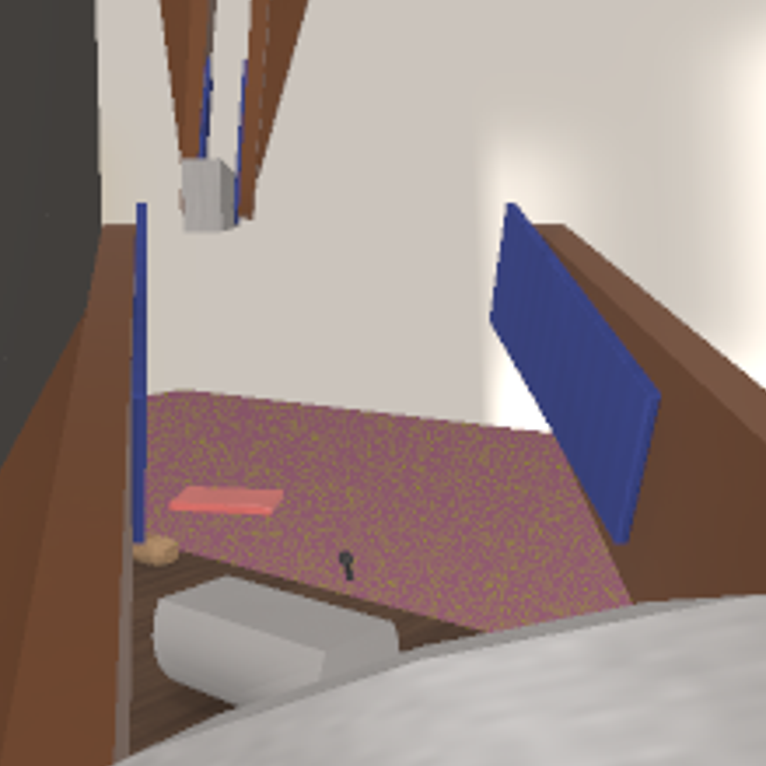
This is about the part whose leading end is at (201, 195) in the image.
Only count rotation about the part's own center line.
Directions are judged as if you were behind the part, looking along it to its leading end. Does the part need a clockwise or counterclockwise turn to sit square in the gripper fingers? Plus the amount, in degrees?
counterclockwise, 4.8 deg
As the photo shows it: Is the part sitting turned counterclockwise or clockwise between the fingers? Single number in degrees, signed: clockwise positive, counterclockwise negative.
-4.8
